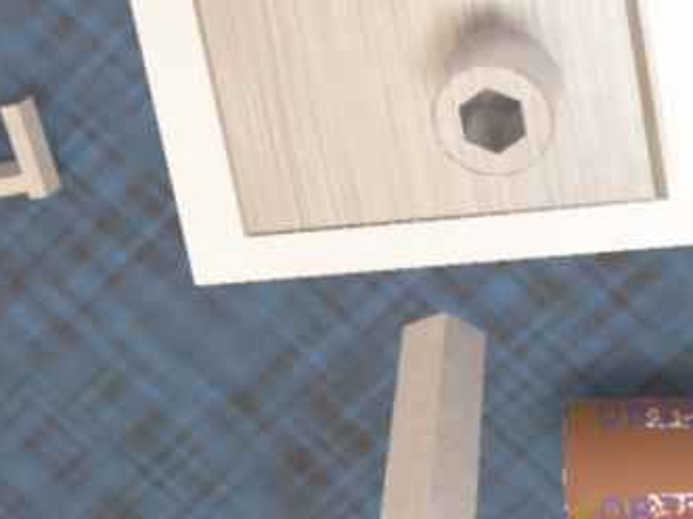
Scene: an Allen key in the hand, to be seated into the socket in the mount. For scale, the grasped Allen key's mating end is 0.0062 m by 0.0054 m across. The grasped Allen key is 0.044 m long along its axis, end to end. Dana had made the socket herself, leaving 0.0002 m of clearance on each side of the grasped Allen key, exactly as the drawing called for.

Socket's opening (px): (492, 121)
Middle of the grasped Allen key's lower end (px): (443, 343)
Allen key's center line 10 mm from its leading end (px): (432, 470)
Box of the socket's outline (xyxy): [458, 88, 526, 153]
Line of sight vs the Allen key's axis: 45°
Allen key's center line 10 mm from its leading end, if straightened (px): (417, 447)
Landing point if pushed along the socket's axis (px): (505, 93)
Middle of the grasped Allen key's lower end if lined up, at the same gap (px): (426, 378)

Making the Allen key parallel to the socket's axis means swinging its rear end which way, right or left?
Left

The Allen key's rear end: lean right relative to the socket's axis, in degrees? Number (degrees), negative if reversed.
7

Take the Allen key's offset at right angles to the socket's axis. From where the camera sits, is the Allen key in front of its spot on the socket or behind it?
in front

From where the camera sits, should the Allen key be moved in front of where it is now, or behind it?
behind

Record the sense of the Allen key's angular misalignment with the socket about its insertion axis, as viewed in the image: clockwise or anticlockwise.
clockwise

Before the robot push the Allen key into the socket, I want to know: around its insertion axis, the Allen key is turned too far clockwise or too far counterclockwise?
Too far clockwise

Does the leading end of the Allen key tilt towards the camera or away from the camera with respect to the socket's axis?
Towards

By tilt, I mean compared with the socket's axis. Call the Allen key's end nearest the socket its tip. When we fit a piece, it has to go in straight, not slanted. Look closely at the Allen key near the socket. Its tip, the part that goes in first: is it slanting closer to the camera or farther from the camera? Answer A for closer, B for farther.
A

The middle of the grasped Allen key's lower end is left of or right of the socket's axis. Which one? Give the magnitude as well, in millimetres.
0.5 mm right
